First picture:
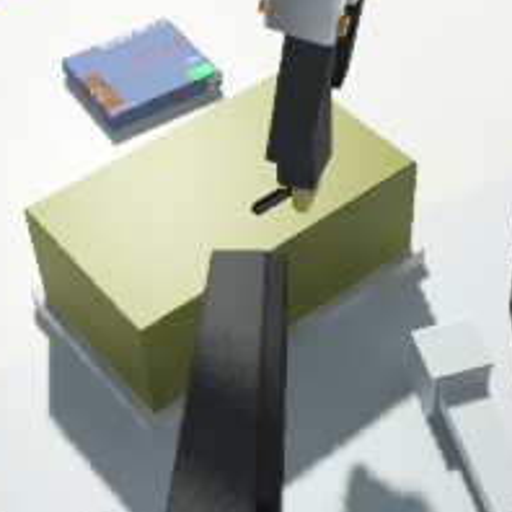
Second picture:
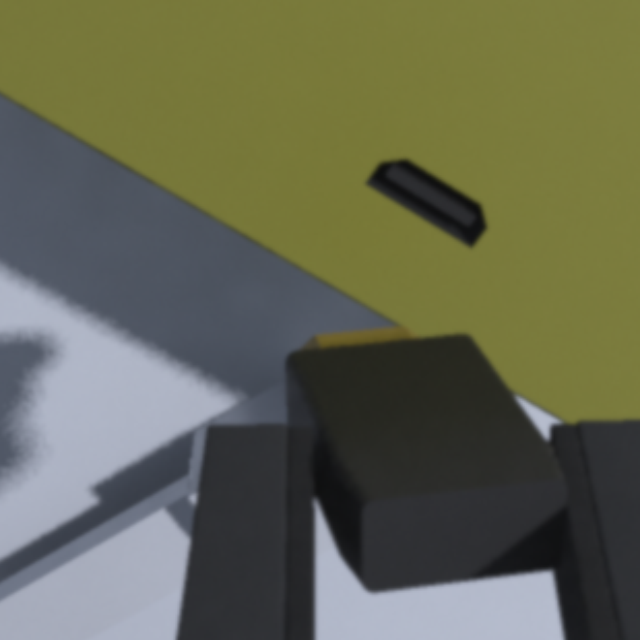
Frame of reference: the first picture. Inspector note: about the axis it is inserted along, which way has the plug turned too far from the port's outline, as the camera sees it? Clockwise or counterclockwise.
counterclockwise
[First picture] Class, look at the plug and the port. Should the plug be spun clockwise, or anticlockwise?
clockwise
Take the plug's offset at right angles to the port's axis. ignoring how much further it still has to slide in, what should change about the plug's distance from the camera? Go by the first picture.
make it farther
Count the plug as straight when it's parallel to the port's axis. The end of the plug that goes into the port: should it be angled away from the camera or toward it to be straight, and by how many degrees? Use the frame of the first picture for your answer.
Away from the camera, 11°
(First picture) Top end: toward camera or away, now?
away
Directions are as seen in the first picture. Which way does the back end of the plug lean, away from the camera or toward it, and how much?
Away from the camera, 11 degrees.
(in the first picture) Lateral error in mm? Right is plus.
9 mm
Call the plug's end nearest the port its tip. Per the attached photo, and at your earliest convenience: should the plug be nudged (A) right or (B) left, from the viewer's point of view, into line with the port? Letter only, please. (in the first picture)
B
